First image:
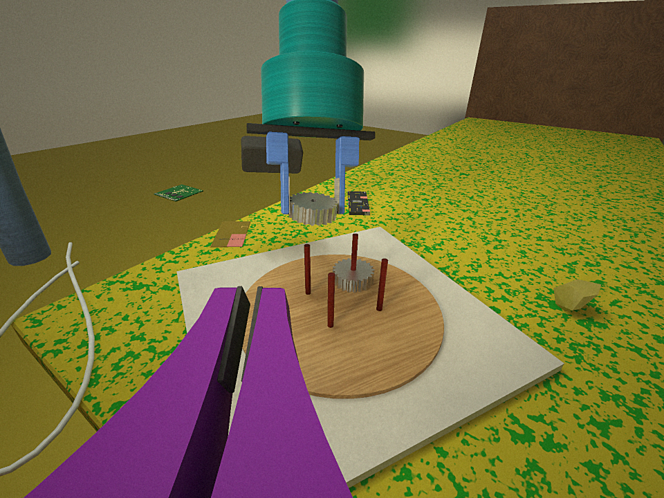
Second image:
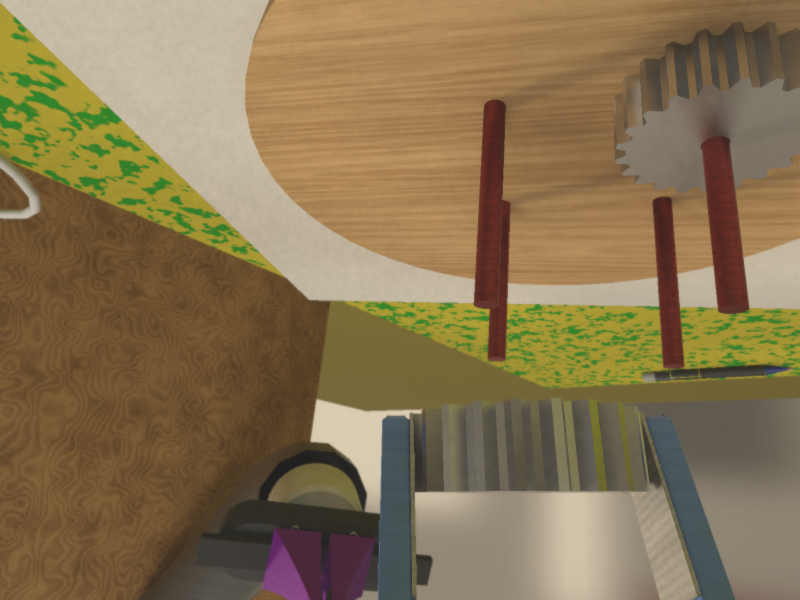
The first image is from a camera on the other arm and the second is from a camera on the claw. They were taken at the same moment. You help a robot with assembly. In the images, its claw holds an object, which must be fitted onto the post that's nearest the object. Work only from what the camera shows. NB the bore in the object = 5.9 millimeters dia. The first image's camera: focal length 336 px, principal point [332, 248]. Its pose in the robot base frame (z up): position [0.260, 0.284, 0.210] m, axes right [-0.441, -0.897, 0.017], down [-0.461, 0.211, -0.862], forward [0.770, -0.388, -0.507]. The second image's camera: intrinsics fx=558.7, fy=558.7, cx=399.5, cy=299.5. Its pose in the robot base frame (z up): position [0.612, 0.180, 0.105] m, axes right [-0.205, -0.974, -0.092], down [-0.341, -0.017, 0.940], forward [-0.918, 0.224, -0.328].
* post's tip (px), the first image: [307, 245]
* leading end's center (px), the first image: [312, 215]
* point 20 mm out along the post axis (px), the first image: [306, 224]
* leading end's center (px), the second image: [521, 416]
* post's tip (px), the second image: [486, 305]
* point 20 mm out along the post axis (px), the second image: [482, 396]
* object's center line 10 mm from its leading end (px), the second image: [525, 471]
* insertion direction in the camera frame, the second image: [0.09, -0.94, 0.33]
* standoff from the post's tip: 24.4 mm
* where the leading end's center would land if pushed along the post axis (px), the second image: [523, 295]
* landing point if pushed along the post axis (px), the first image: [312, 240]
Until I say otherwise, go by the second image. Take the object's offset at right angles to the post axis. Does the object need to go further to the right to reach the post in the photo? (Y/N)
N
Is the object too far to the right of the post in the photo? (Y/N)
Y
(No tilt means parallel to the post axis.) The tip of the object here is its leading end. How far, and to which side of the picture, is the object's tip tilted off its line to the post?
5.2° to the left
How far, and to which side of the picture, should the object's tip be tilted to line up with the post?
5.2° to the right
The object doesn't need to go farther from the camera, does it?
Yes, it does.
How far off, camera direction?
6.8 mm too close to the camera.
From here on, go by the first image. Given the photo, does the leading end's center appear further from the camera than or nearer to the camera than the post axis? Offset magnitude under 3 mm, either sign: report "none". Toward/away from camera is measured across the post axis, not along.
further
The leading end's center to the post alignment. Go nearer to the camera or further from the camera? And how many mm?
nearer, 9.1 mm
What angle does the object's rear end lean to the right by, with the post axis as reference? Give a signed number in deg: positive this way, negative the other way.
+5.2
